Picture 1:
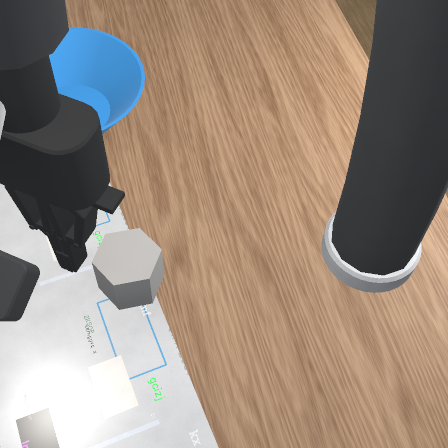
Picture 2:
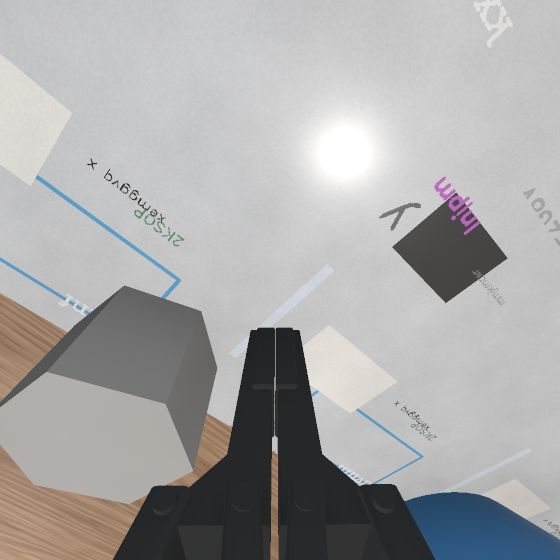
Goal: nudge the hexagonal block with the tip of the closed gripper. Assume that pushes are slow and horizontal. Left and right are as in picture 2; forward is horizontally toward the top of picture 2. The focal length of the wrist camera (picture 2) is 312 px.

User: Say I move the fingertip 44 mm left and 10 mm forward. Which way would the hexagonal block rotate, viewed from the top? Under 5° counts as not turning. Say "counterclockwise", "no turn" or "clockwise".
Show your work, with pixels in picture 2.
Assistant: The push goes from [275, 351] to [151, 331].
In picture 2, it goes mostly left.
The center of mass is at [126, 388]. Projected to the push's height, it's at [136, 369].
The push's line passes above the center of mass.
Pushing left, above the center of mass, turns it counterclockwise.
Answer: counterclockwise

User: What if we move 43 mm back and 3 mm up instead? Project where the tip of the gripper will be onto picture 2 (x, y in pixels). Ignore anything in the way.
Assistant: [275, 434]
